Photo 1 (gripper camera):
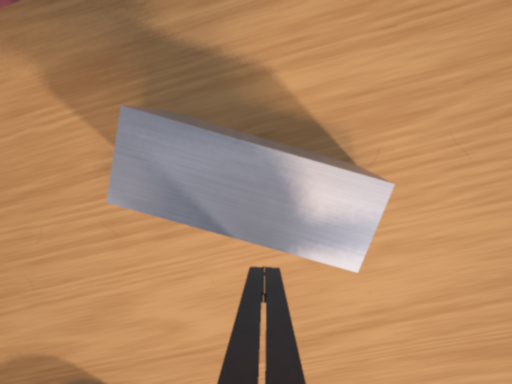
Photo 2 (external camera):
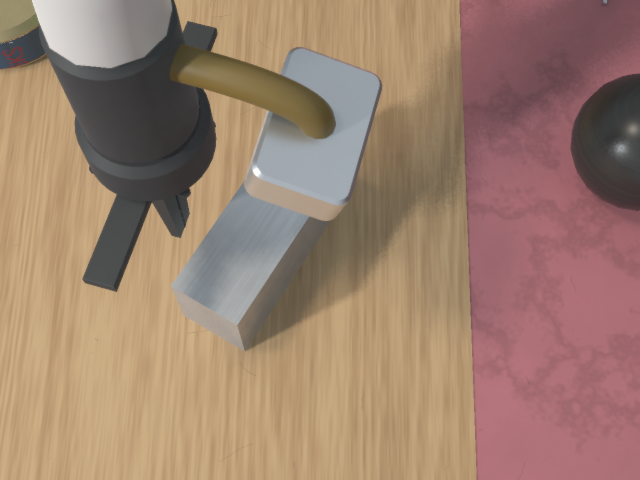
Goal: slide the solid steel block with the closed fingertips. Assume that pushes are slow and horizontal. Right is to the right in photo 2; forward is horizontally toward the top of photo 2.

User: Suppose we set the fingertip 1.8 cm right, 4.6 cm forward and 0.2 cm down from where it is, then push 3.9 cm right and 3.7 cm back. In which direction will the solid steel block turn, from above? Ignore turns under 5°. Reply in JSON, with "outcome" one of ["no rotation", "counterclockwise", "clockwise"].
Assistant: {"outcome": "clockwise"}
